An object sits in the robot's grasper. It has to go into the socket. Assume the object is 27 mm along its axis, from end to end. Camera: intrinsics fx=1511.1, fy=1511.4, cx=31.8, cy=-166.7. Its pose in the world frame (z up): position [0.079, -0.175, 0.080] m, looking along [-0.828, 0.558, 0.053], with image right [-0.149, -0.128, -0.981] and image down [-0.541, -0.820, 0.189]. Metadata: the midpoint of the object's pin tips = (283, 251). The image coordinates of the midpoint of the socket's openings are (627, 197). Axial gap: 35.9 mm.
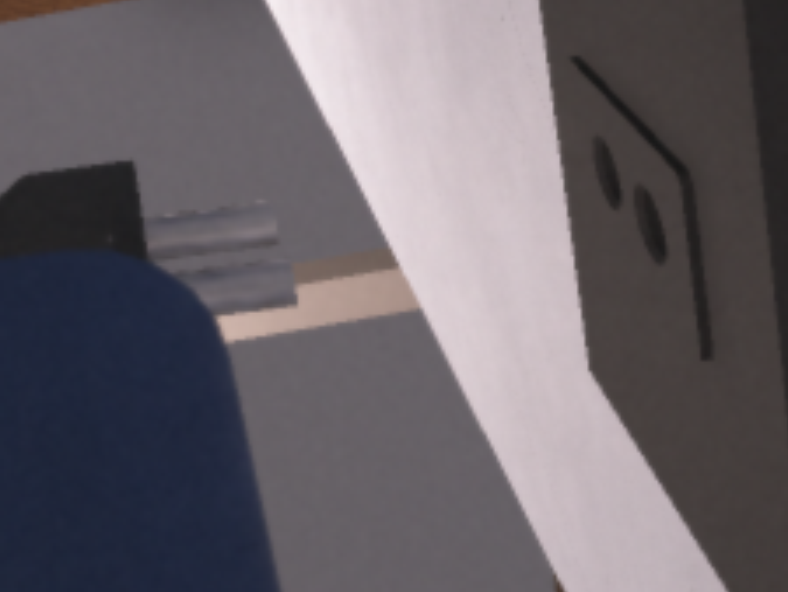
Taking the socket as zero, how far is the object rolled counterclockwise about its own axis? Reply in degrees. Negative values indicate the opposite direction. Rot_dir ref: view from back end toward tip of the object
-2.6
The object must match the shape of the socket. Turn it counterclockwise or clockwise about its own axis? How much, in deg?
Counterclockwise, 2.6°
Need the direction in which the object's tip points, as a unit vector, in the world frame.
[-0.04, -0.03, -1.00]
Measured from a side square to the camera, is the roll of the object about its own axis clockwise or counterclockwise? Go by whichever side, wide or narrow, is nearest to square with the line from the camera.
Clockwise
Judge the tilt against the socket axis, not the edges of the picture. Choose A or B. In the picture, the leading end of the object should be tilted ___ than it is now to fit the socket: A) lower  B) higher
B
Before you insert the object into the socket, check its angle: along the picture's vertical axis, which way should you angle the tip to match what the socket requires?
Up
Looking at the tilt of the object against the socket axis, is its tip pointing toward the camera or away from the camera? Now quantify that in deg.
Away, 1.7°
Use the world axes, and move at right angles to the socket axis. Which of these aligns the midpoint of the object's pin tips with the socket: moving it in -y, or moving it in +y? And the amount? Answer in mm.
-y, 1 mm
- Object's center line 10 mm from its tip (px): (189, 263)
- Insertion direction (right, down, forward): [0.98, -0.19, -0.05]
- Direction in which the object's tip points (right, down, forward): [0.99, -0.14, -0.04]
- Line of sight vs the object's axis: 85.2°
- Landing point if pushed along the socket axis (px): (622, 191)
